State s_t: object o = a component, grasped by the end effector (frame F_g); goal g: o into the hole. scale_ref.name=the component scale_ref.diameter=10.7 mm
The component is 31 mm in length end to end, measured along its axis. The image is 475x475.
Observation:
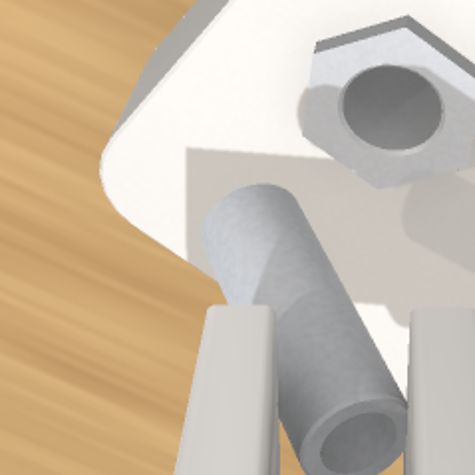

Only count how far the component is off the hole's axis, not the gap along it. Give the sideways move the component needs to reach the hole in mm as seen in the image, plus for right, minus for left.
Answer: +11 mm

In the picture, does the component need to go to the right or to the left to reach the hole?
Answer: It needs to go to the right.

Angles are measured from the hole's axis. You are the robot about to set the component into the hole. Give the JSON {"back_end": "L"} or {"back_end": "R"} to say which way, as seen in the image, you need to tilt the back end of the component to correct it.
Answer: {"back_end": "L"}

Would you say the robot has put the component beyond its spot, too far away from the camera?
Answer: Yes

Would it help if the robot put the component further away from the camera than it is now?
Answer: No
